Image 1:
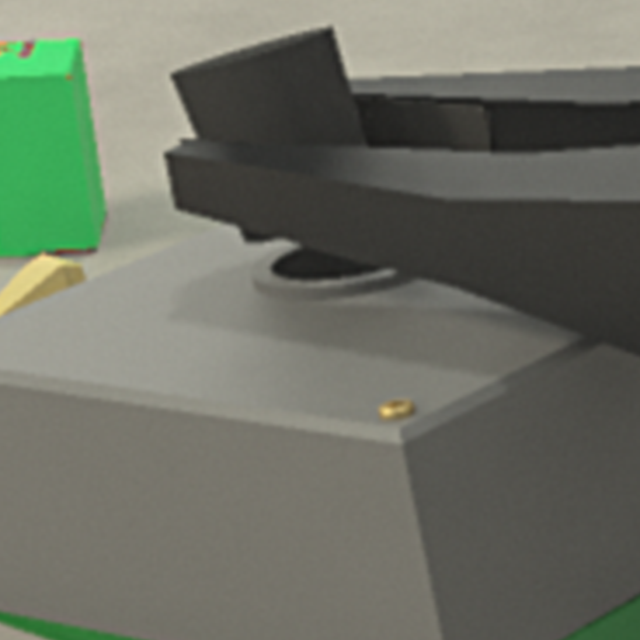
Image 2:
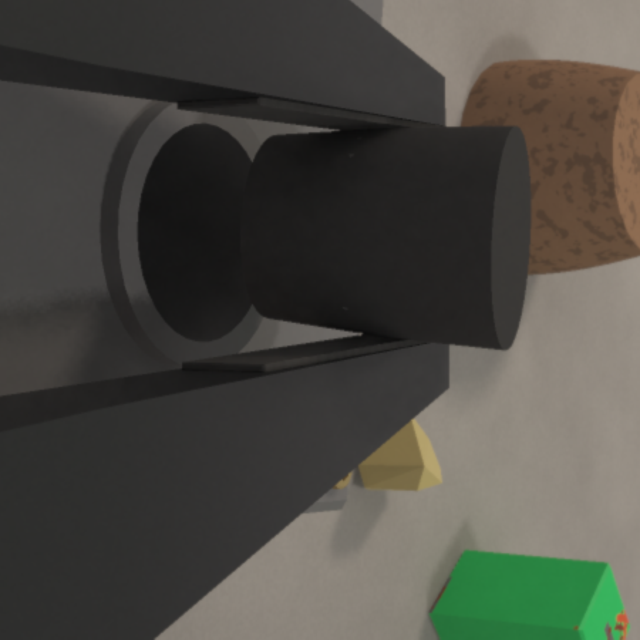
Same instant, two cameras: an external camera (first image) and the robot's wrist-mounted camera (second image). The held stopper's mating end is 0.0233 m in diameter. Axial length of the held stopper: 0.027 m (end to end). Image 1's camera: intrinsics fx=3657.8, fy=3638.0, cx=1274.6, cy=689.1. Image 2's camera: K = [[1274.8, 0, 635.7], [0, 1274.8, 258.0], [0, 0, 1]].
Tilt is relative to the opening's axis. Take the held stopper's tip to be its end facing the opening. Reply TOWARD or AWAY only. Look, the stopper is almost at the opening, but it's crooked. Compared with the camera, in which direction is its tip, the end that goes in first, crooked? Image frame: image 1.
TOWARD

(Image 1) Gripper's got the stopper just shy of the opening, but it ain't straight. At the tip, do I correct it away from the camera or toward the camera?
Away

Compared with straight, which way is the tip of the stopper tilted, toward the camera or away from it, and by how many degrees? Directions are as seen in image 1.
Toward the camera, 9°

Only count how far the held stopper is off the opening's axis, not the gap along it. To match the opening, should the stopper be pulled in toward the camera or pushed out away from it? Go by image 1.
Pulled in

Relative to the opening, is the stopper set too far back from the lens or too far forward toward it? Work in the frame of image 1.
Too far back from the lens, 2.7 mm.

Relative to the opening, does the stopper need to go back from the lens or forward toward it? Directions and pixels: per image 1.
Forward toward the lens, 2.7 mm.

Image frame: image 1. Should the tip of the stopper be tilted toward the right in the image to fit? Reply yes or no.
no

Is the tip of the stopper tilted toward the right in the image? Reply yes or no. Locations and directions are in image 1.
yes

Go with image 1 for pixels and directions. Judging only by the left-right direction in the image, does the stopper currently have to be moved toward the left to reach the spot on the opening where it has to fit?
No

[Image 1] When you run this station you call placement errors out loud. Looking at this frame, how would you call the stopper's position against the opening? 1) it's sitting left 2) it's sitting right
1
